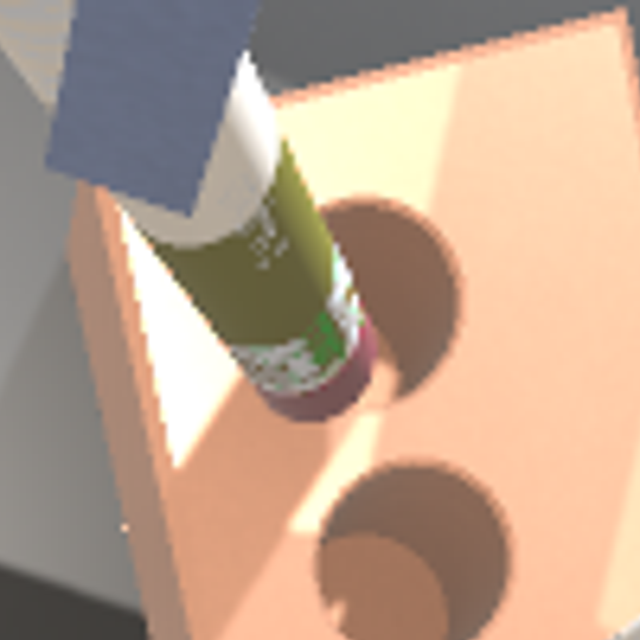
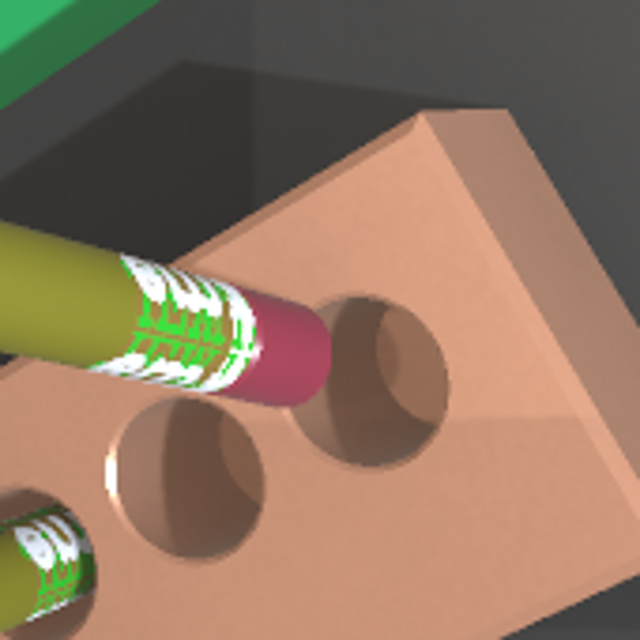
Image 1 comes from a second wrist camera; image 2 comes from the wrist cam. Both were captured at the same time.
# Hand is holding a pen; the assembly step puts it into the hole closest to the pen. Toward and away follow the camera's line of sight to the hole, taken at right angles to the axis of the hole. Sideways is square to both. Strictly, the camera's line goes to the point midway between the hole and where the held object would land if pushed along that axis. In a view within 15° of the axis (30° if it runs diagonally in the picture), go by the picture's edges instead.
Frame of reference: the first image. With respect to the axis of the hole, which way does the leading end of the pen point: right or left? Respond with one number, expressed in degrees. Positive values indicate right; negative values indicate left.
10

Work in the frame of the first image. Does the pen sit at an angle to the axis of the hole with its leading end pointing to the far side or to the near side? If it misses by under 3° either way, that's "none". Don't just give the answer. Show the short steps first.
Leading end at (315, 360)
30 mm back along its center line: (254, 257)
If it were straight, that would be at (397, 204)
The difference has a component of 110.4 px to the near side
At about 19.58 px/mm, that's 110.4 / 19.58 = 5.6 mm
Its rear end leans asin(5.6 / 30) = 11° that way, so its leading end points to the far side
Answer: far side

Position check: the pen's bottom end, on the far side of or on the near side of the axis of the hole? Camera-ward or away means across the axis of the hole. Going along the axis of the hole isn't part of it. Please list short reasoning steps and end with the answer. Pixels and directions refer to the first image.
The first image: leading end at (315, 360), hole at (361, 305)
The second image: leading end at (290, 356), hole at (360, 382)
Let g be the gap along the axis, d the offset away from the first image's camera, and s the offset to the right in the first image
s ≈ -0.9 mm
In the first image it looks -4.1 mm out along the axis: 0.31 g + 0.95 d + 0.01 s = -4.1
In the second image it looks 4.1 mm out along the axis: 0.36 g - 0.79 d + 0.5 s = 4.1
Solving: g = 1.9 mm, d = -4.9 mm
Answer: near side
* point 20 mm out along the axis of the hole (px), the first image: (418, 201)
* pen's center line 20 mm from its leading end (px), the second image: (141, 320)
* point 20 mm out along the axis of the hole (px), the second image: (255, 417)
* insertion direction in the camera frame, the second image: [0.54, 0.00, 0.84]
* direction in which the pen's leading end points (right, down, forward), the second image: [0.65, 0.21, 0.73]
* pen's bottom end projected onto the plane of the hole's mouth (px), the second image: (300, 353)
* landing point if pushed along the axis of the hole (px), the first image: (310, 368)
